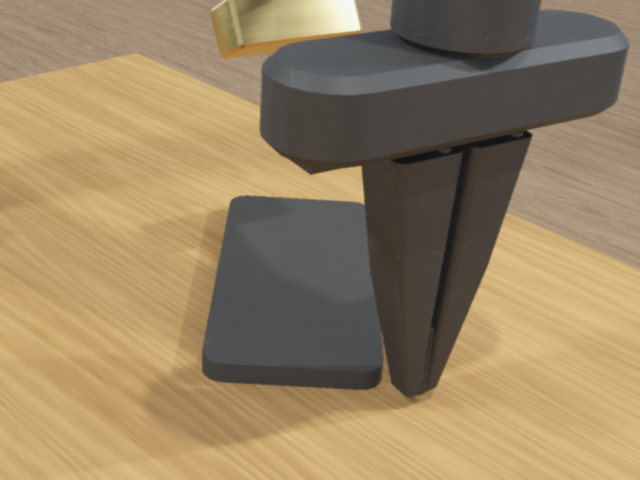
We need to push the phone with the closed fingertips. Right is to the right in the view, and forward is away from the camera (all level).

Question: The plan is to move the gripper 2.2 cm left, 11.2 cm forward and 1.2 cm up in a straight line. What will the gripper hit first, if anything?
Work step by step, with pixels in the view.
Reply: Path of the gripper's tip: [413, 388] to [355, 235]
Height above the table: 0.5 cm to 1.7 cm
After 1.3 cm, a finger hits the phone at [383, 359].
Answer: The phone
